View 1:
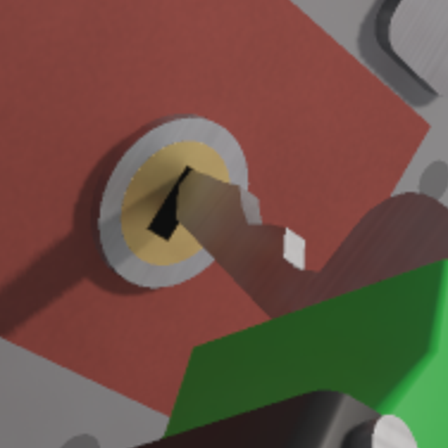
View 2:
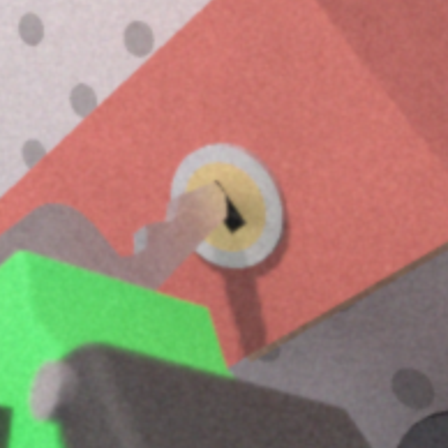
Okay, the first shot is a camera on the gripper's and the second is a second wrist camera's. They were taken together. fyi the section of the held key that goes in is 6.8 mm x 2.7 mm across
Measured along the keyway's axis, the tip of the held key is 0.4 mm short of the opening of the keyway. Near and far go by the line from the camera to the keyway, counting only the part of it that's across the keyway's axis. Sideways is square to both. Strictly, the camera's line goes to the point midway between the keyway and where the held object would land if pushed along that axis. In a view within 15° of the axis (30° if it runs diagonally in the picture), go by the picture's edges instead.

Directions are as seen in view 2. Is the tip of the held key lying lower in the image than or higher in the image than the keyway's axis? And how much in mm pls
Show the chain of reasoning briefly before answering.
Tip at (213, 192), keyway at (224, 206)
Gap along the axis ≈ 0.4 mm
Pushed straight in, it lands at (215, 191)
Its miss has a component of 18.0 px up in the image
Scale that way ≈ 7.29 px/mm
Offset = 18.0 / 7.29 = 2.5 mm
Final answer: 2.5 mm higher
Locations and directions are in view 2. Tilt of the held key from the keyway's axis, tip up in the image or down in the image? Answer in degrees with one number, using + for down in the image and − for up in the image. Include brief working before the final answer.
Tip at (213, 192)
20 mm back along its center line: (142, 262)
If it were straight, that would be at (131, 232)
The difference has a component of 31.3 px down in the image
At about 8.27 px/mm, that's 31.3 / 8.27 = 3.8 mm
Its tail end leans asin(3.8 / 20) = 11° that way, so its tip points up in the image
Final answer: -11
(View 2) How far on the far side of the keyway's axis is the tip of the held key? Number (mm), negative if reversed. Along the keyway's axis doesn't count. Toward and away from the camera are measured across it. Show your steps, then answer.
View 2: tip at (213, 192), keyway at (224, 206)
View 1: tip at (194, 184), keyway at (177, 203)
Let g be the gap along the axis, d the offset away from view 2's camera, and s the offset downward in view 2
s ≈ -2.5 mm
In view 2 it looks 0.3 mm out along the axis: 0.56 g + 0.83 d + 0.01 s = 0.3
In view 1 it looks 0.6 mm out along the axis: 0.64 g - 0.75 d - 0.15 s = 0.6
Solving: g = 0.5 mm, d = 0.1 mm
Final answer: 0.1
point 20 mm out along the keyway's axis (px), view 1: (306, 273)
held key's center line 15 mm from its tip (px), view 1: (265, 253)
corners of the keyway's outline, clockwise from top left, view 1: (186, 164), (207, 178), (167, 241), (146, 228)
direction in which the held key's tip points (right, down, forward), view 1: [-0.54, -0.32, 0.78]
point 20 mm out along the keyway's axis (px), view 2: (143, 249)
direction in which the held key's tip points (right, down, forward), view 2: [0.56, -0.34, 0.75]
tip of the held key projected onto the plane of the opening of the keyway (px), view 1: (192, 182)
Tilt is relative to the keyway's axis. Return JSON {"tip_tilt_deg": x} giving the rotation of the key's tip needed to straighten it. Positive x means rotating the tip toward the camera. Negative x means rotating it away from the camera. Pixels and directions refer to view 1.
{"tip_tilt_deg": 5}
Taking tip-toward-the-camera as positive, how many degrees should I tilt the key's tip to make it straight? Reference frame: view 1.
5 degrees
